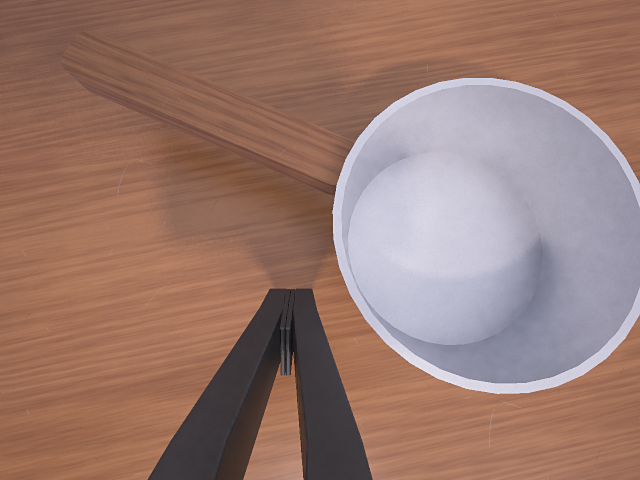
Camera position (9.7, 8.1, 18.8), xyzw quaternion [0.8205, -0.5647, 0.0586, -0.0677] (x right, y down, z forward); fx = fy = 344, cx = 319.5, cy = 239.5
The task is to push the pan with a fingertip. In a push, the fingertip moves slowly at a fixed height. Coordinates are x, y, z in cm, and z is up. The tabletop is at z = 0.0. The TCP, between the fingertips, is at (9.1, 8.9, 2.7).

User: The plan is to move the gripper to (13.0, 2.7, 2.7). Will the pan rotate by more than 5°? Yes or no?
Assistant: Yes

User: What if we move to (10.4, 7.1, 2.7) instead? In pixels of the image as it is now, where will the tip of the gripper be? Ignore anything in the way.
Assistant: (337, 295)
